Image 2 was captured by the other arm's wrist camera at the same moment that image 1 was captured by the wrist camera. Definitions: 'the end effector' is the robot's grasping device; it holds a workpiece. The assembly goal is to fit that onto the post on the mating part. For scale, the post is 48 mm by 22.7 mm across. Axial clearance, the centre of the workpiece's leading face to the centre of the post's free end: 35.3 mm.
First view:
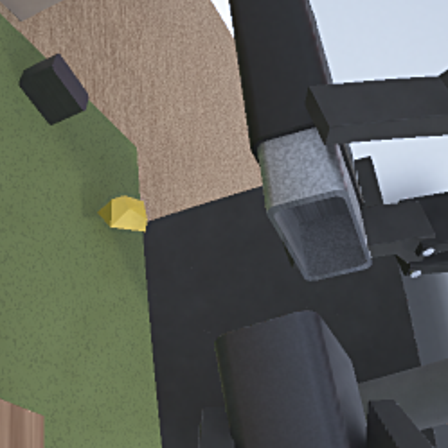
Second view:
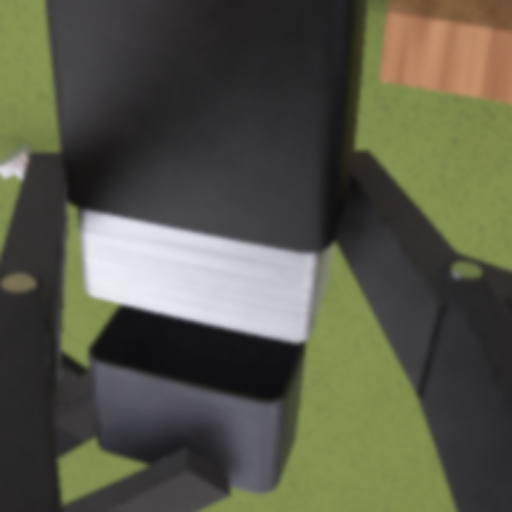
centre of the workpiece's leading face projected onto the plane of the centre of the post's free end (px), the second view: (198, 237)

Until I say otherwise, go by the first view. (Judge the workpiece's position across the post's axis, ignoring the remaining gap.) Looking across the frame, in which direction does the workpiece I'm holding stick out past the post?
To the left.

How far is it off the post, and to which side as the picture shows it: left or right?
14.5 mm to the left
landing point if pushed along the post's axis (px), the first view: (274, 241)
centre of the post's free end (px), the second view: (207, 282)
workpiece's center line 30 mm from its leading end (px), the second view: (196, 430)
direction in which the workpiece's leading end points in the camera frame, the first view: [-0.17, -0.93, 0.34]
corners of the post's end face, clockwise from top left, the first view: (263, 208), (346, 187), (373, 267), (306, 282)
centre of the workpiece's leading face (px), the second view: (197, 348)
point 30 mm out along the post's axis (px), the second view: (205, 379)

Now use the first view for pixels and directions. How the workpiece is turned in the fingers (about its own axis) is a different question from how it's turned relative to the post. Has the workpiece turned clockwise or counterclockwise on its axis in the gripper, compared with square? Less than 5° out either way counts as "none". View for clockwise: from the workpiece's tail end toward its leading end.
counterclockwise
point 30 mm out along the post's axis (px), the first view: (340, 332)
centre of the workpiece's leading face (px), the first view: (290, 353)

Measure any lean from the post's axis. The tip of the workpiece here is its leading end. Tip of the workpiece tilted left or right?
Left

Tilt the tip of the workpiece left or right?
Right

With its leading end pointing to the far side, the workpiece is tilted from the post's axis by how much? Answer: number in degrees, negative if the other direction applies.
-1

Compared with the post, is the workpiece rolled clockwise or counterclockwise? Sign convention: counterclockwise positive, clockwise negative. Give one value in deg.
1

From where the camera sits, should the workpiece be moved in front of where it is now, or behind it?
behind

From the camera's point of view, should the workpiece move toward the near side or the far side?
Toward the far side.
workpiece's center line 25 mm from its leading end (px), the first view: (309, 443)
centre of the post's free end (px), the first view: (324, 240)

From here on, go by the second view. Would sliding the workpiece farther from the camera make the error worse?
Yes

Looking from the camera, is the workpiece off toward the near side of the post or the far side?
Far side
